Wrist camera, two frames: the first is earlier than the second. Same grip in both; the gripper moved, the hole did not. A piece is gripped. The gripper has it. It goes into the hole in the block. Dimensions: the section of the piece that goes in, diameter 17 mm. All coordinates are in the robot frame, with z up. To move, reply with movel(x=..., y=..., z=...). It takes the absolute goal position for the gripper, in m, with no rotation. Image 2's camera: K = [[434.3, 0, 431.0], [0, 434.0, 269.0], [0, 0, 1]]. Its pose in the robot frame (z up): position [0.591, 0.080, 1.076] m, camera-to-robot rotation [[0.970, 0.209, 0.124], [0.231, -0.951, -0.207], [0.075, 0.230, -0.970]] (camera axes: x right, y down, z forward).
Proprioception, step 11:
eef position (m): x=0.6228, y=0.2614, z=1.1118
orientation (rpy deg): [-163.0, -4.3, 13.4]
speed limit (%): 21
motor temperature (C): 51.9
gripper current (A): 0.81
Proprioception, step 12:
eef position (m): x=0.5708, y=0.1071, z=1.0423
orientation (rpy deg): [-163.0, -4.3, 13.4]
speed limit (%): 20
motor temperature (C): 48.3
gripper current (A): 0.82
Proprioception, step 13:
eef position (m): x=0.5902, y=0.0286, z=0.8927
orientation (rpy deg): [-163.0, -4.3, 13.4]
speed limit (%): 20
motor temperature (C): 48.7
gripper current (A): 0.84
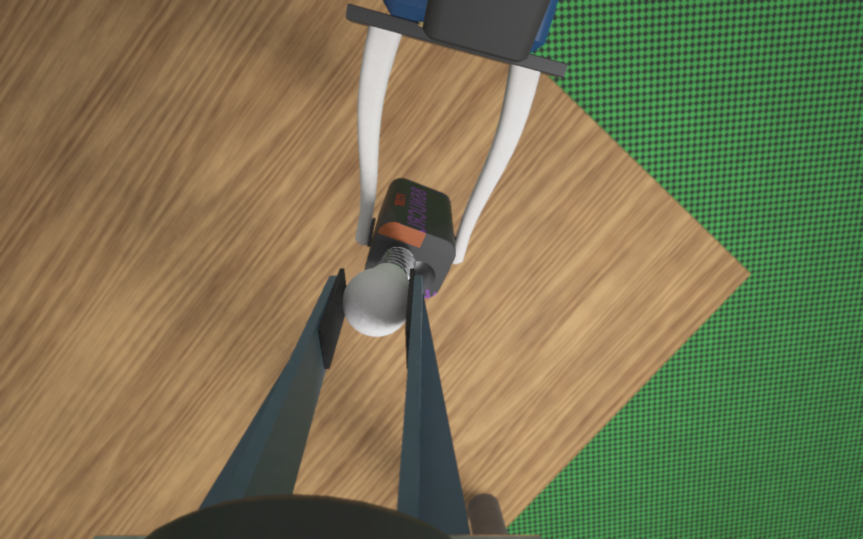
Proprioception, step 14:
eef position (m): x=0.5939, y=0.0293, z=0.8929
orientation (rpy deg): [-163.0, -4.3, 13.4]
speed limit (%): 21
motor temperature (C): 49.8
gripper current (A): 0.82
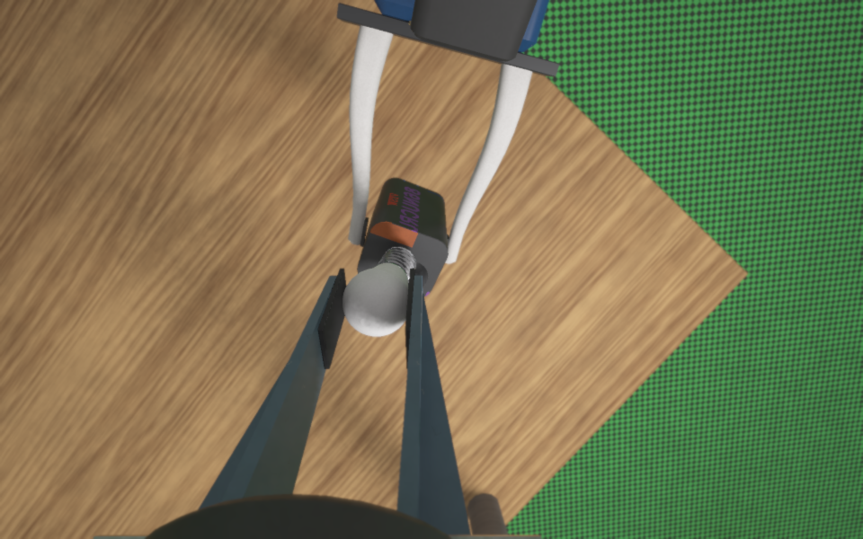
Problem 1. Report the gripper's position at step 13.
x=0.5902, y=0.0286, z=0.8927
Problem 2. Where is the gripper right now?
x=0.5939, y=0.0293, z=0.8929
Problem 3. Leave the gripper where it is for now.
movel(x=0.5939, y=0.0293, z=0.8929)
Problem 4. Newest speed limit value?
21%
